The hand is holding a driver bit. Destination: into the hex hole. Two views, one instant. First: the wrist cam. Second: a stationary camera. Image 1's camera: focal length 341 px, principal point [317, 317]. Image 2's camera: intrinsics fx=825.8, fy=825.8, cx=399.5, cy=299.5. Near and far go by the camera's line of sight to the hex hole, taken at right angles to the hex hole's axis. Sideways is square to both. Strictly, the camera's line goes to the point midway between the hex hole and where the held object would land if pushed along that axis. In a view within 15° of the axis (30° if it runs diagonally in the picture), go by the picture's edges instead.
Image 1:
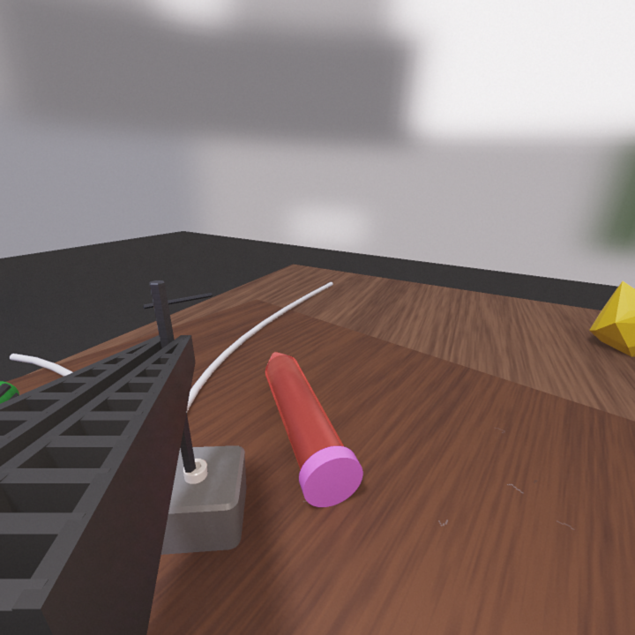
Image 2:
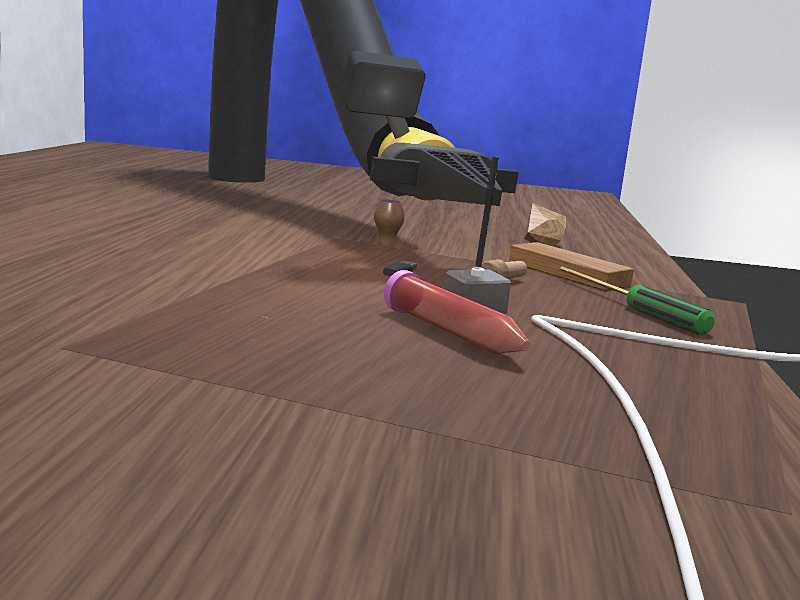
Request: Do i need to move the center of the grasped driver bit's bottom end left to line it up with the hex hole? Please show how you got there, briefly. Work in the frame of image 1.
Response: Tip at [190, 468], hex hole at [195, 466]
Gap along the axis ≈ 1.1 mm
Pushed straight in, it lands at [190, 471]
Its miss has a component of 5.1 px left
Scale that way ≈ 2.83 px/mm
Offset = 5.1 / 2.83 = 1.8 mm
Answer: No

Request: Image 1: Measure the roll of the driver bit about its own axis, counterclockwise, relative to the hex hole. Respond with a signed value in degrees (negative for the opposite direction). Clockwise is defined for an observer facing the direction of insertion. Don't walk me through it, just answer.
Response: -6

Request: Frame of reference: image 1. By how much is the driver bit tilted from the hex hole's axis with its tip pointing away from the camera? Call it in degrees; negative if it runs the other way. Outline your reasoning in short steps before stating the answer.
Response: Tip at [190, 468]
50 mm back along its center line: [169, 352]
If it were straight, that would be at [175, 352]
The difference has a component of 1.9 px away from the camera
At about 1.38 px/mm, that's 1.9 / 1.38 = 1.4 mm
Its upper end leans asin(1.4 / 50) = 2° that way, so its tip points towards the camera
Answer: -2

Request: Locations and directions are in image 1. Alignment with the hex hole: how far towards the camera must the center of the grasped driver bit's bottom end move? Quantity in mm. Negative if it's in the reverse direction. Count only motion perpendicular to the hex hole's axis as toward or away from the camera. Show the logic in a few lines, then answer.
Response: Image 1: tip at [190, 468], hex hole at [195, 466]
Image 2: tip at [478, 266], hex hole at [478, 268]
Let g be the gap along the axis, d the offset away from image 1's camera, and s the offset to the right in image 1
s ≈ -1.8 mm
In image 1 it looks -0.5 mm out along the axis: 0.72 g + 0.69 d + 0.01 s = -0.5
In image 2 it looks 1.7 mm out along the axis: 0.97 g - 0.15 d - 0.17 s = 1.7
Solving: g = 1.1 mm, d = -1.9 mm
Answer: -1.9

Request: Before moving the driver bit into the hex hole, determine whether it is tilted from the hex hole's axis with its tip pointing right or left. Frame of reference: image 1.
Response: Right

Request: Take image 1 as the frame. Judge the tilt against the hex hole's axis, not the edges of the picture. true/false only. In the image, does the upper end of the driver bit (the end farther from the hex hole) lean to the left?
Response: true

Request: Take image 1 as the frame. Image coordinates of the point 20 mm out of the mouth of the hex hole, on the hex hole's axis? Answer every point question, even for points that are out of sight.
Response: [189, 424]

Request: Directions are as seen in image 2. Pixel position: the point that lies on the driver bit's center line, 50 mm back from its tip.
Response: [490, 192]

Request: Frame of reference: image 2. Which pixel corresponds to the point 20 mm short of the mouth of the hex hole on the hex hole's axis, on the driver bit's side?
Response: [481, 239]

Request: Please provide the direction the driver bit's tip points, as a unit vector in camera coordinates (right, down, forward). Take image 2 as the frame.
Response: [-0.13, 0.95, 0.27]

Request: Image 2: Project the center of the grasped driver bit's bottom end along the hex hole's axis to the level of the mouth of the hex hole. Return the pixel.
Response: [478, 267]

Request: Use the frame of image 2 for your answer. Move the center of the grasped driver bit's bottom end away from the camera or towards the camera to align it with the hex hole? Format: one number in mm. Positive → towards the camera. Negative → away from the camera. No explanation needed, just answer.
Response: 2.6

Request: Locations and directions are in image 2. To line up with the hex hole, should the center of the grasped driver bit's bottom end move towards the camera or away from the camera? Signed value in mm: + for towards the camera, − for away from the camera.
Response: 2.6
